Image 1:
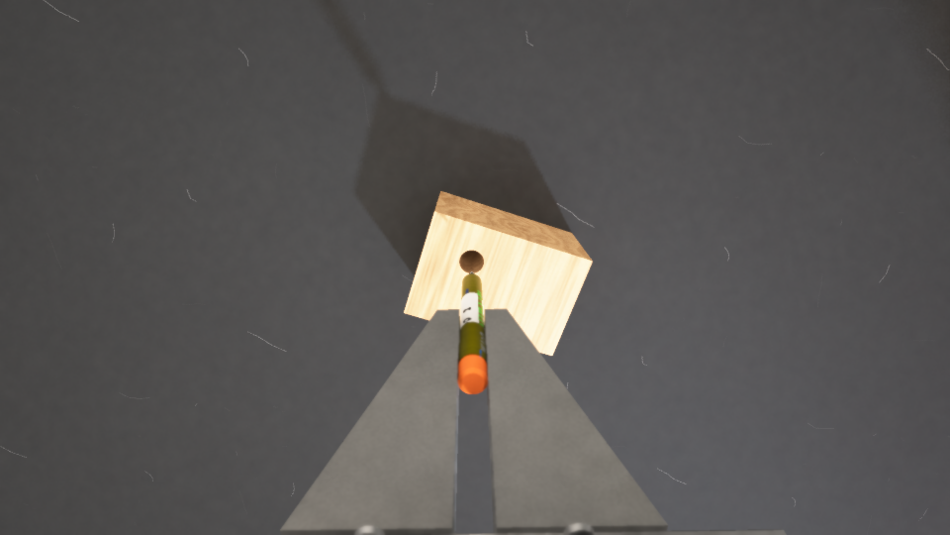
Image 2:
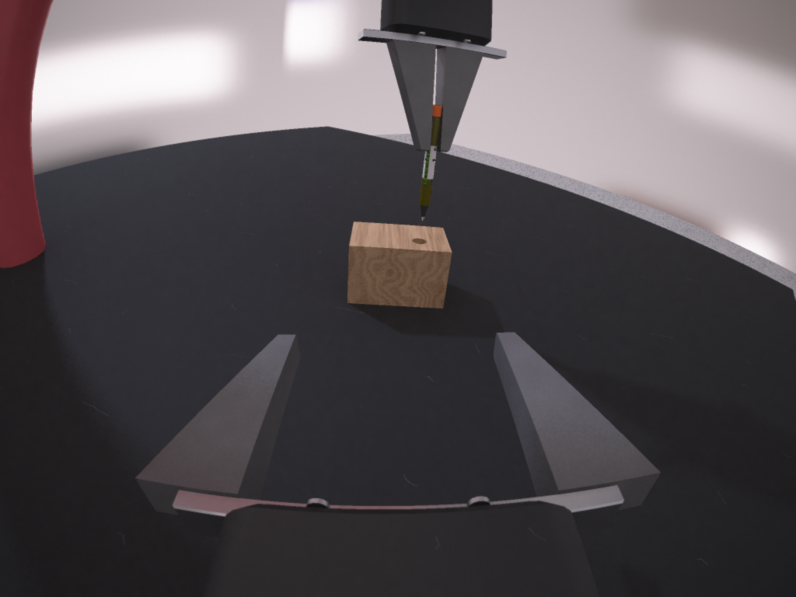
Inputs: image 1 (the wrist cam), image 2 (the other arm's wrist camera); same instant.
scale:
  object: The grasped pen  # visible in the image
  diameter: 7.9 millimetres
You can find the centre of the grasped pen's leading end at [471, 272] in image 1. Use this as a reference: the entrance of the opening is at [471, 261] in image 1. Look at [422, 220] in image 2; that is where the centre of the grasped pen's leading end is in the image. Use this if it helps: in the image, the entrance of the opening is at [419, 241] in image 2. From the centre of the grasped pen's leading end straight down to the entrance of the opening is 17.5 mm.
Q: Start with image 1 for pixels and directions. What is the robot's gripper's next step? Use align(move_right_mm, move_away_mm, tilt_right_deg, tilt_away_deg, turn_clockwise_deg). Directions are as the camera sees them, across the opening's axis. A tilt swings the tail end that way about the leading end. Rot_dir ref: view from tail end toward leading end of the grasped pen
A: align(0.0, 1.2, 0, 1, 0)
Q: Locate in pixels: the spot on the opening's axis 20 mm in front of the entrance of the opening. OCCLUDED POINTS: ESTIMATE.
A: [471, 277]
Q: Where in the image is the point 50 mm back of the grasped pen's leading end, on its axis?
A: [472, 321]
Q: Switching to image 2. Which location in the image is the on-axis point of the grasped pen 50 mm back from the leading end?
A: [430, 156]
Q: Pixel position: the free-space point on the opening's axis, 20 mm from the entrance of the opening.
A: [422, 216]
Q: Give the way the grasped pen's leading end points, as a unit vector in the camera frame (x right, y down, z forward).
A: [-0.09, 0.85, 0.52]
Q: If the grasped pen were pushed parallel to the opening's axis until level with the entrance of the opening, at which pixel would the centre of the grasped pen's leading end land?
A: [420, 241]
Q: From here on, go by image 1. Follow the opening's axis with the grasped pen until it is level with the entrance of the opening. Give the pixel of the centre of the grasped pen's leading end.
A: [471, 259]
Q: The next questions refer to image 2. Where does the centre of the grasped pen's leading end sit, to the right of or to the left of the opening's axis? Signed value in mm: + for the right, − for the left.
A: 0.5
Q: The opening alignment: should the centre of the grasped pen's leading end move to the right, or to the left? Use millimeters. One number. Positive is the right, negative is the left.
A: -0.5
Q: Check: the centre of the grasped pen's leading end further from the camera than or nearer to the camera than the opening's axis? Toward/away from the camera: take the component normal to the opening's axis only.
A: Nearer
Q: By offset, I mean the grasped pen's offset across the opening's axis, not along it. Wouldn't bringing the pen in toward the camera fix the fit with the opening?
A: No
